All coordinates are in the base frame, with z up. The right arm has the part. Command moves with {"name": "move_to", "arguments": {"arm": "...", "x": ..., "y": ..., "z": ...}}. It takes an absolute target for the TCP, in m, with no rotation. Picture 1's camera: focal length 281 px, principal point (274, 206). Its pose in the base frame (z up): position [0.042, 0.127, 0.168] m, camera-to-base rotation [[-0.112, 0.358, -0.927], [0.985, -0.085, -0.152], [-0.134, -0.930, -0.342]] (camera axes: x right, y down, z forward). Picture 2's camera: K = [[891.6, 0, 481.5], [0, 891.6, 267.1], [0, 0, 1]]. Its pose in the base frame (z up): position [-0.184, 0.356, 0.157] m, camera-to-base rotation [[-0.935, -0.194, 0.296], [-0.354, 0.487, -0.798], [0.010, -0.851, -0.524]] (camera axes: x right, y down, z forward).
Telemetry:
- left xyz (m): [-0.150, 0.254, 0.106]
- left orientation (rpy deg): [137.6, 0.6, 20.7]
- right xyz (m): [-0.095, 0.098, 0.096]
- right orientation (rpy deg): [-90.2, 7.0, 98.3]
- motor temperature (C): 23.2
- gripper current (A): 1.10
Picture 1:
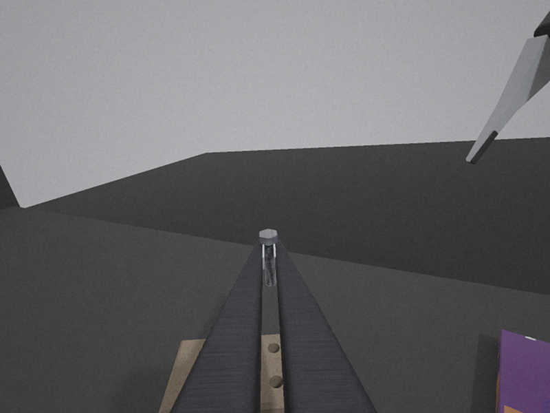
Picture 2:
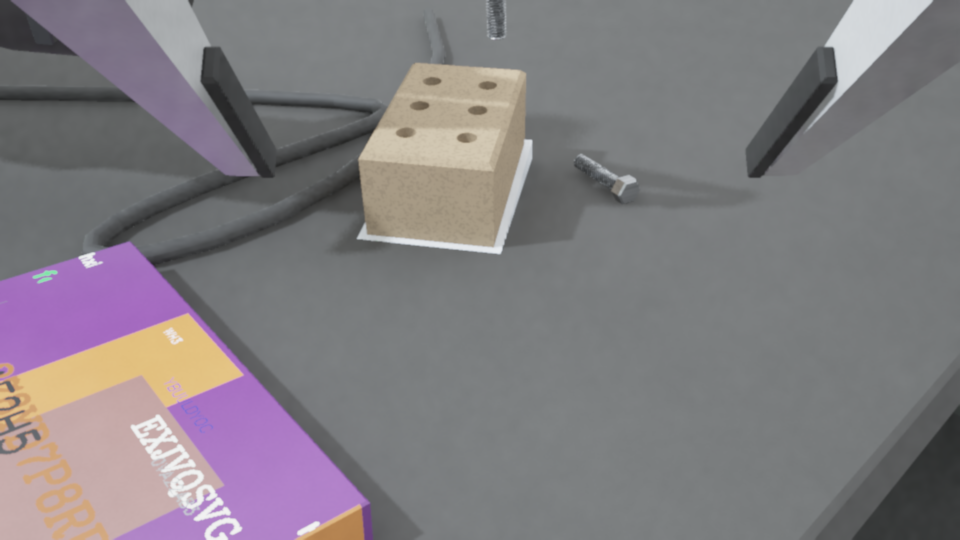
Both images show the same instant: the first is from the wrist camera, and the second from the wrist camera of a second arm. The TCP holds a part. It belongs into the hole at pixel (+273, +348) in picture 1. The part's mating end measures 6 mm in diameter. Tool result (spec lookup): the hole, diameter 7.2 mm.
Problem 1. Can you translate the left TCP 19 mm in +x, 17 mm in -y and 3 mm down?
{"name": "move_to", "arguments": {"arm": "left", "x": -0.131, "y": 0.237, "z": 0.103}}
